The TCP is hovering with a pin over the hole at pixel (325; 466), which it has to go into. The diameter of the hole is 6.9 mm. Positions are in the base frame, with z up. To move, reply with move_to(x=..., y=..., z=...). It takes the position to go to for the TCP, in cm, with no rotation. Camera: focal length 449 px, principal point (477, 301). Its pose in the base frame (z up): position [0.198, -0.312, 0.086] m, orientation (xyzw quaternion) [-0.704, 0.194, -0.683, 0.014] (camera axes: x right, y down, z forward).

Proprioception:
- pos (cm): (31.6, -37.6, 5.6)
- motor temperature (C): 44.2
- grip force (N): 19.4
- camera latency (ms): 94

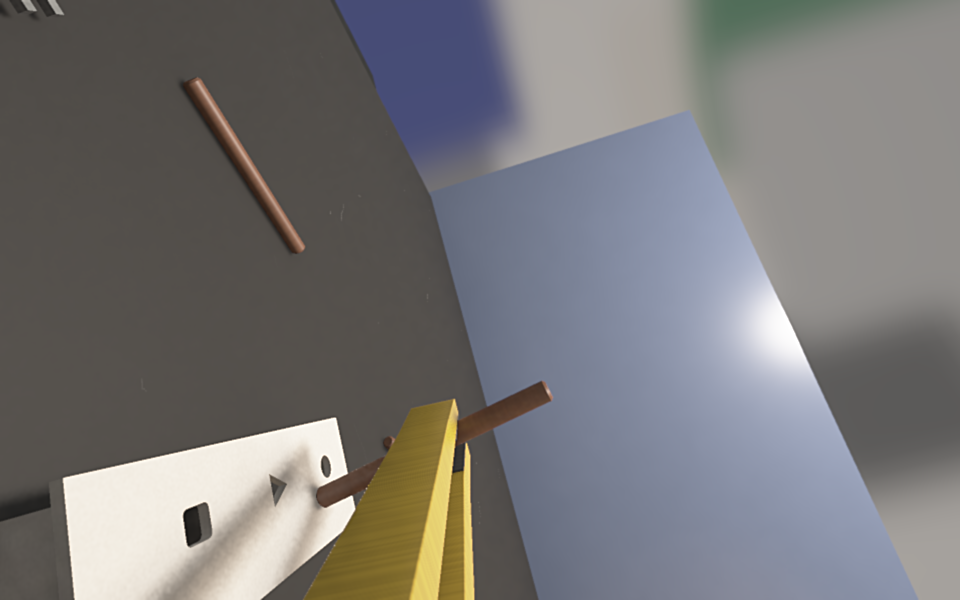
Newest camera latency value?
94 ms
